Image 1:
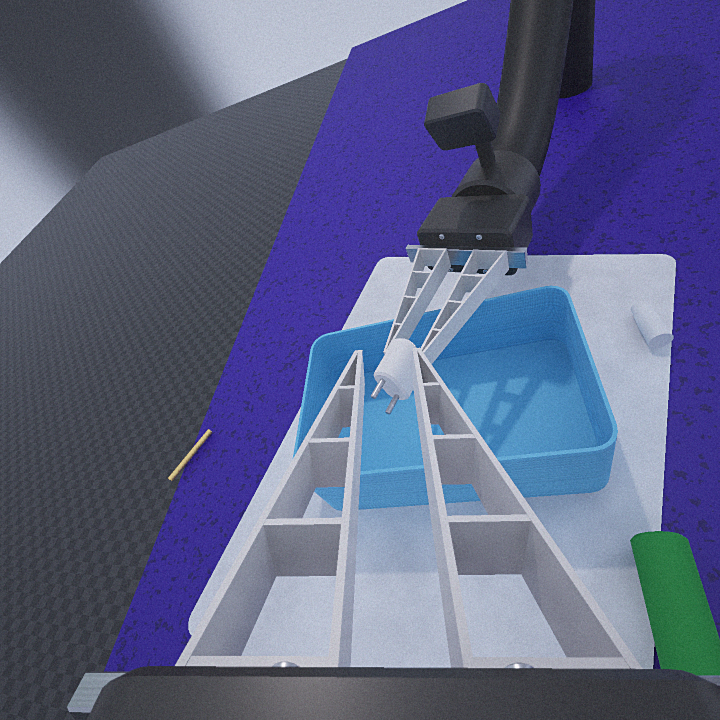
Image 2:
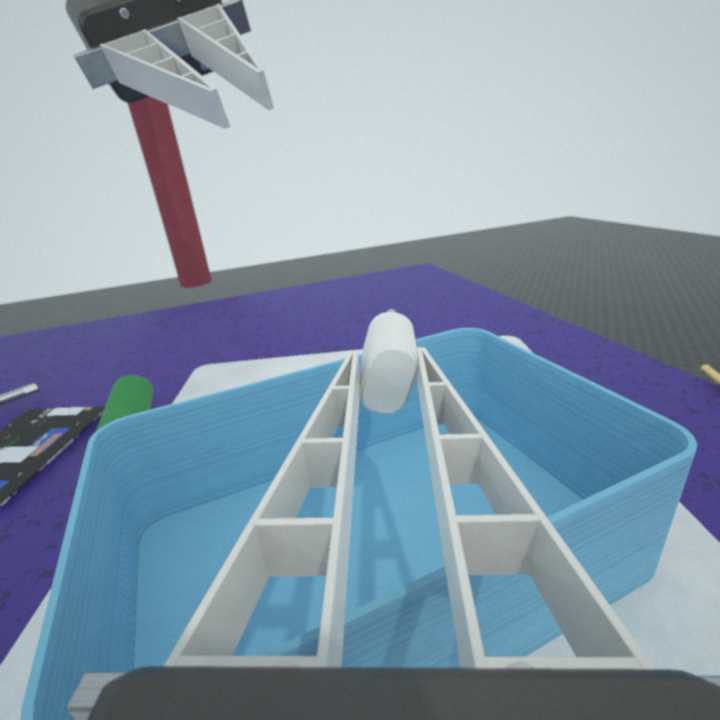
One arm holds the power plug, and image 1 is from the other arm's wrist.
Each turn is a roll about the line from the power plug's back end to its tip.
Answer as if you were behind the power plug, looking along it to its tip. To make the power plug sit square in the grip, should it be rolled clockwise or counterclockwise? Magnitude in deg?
Counterclockwise, 17°
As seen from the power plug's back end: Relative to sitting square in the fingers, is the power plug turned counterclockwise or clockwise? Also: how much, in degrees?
Clockwise, 17°
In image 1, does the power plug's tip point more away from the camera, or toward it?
Toward
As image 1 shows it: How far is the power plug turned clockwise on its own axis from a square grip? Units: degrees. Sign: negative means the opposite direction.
-17
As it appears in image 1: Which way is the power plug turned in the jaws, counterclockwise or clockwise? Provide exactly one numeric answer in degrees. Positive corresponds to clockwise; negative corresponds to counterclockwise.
-17
